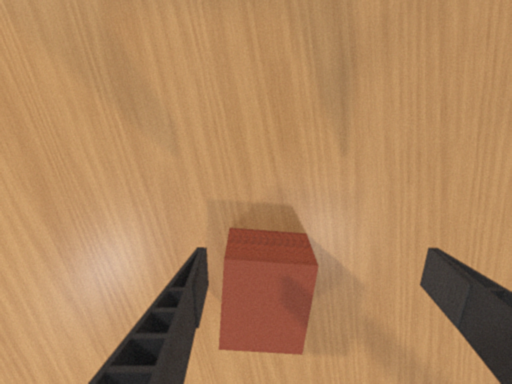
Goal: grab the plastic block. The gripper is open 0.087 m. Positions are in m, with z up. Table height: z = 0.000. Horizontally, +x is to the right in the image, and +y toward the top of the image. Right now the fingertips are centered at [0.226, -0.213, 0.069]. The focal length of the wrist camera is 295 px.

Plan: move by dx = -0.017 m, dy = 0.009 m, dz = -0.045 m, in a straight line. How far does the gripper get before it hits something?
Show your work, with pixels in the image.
Path of the gripper's tip: [316, 266] to [269, 204]
Height above the table: 0.069 m to 0.024 m
Nothing is in the way.
Answer: All the way

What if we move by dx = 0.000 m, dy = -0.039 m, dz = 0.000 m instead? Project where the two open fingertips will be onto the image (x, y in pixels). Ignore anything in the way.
[212, 341] and [406, 341]

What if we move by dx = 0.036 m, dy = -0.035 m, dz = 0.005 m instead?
[296, 342] and [498, 341]
